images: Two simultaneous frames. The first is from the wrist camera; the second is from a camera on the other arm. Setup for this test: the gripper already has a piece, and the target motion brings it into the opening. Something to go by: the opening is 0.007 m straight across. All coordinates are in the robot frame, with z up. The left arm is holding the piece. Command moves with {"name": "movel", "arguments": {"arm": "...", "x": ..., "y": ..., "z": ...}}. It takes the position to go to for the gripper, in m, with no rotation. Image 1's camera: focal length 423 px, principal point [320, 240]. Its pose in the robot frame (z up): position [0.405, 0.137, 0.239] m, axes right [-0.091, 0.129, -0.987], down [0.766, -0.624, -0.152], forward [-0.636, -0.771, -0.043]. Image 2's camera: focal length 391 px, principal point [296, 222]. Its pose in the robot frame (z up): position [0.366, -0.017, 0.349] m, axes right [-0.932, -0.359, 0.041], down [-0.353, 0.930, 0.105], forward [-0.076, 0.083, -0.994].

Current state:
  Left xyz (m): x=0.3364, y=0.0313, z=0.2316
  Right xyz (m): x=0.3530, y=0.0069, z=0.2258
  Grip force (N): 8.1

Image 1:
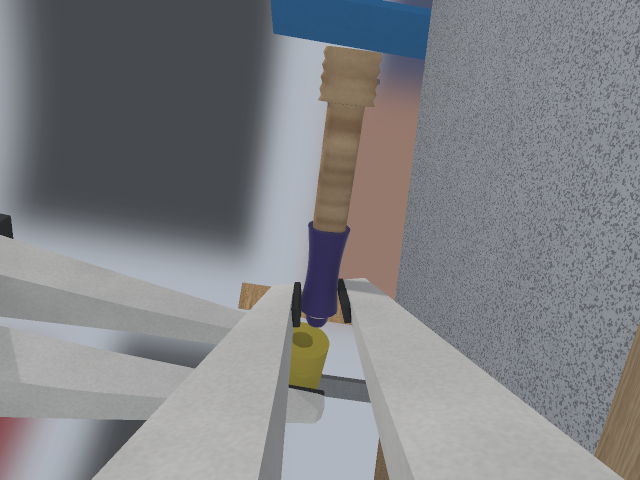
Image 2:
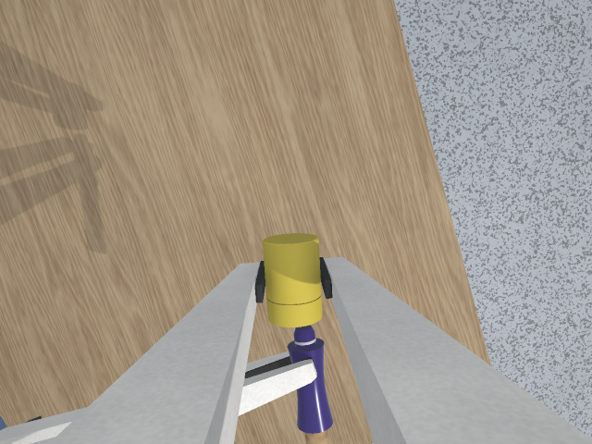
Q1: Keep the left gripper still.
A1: {"name": "movel", "arguments": {"arm": "left", "x": 0.3364, "y": 0.0313, "z": 0.2316}}
